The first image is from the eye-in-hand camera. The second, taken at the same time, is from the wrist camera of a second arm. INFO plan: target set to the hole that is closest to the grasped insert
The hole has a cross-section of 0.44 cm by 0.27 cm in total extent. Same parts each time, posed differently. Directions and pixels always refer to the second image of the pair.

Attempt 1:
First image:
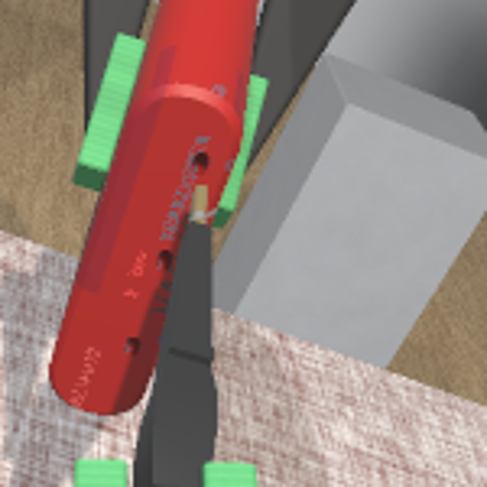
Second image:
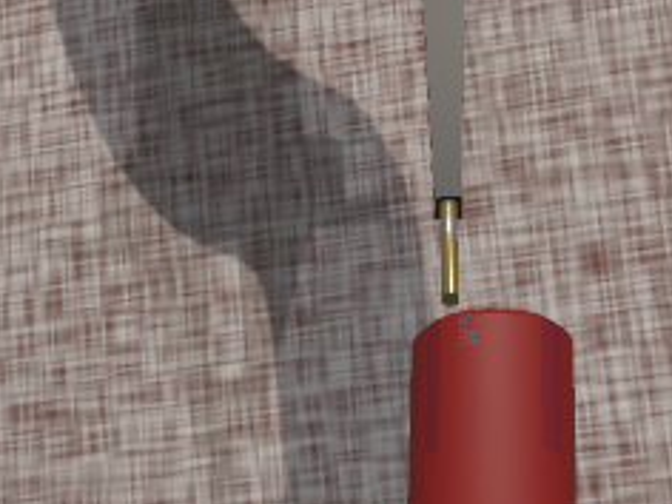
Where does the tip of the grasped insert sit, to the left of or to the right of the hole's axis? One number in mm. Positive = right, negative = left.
-1

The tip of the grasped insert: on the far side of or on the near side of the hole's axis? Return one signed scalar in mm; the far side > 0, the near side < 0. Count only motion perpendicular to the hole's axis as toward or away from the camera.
1

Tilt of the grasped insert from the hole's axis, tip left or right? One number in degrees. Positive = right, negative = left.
2

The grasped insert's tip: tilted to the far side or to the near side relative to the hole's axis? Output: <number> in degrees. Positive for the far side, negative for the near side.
0

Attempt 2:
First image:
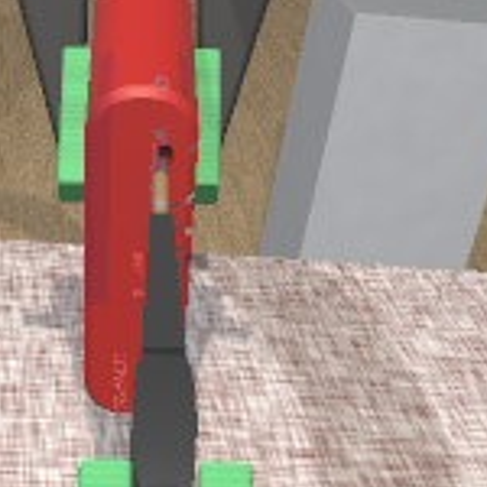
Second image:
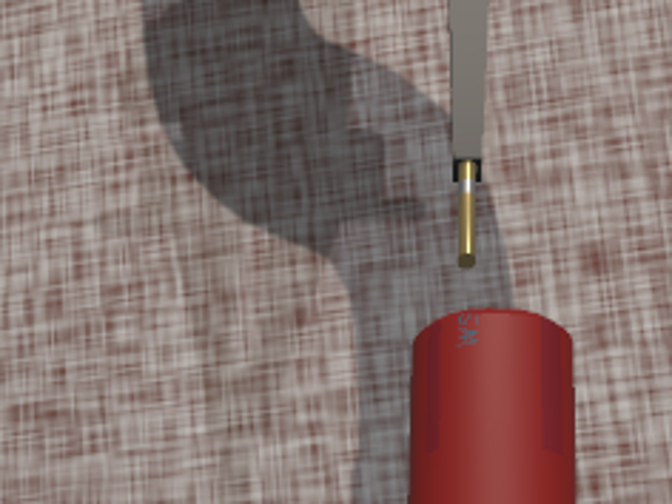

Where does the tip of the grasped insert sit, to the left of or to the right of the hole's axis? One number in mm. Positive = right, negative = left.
1

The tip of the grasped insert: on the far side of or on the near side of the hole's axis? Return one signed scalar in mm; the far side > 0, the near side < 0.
-2

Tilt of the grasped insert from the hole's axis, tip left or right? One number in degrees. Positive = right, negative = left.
0

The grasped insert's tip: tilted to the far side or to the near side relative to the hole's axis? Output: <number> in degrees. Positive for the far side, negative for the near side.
0
